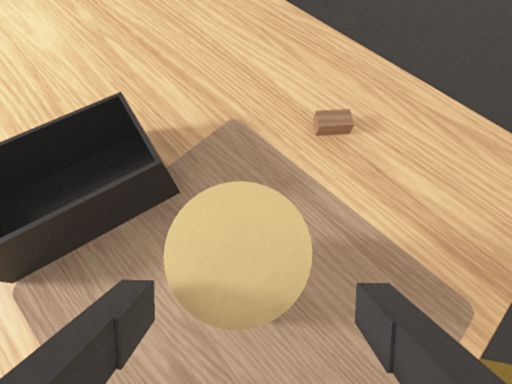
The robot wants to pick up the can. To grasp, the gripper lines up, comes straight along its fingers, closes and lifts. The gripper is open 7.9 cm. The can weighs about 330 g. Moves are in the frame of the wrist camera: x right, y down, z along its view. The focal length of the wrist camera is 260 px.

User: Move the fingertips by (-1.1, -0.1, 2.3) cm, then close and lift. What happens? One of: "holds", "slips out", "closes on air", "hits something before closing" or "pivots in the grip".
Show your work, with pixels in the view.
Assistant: Open fingertips: (150, 278) and (314, 281)
Their height above the table: 10.6 cm
Way in: clear.
The fingers overlap it by 2.3 cm from their tips.
Width at the pads: 6.4 cm
Once gripped, the pads press on it about 10° from head-on.
Weight: about 330 g
Center of mass: (243, 268)
The pads can hold that.
Answer: holds
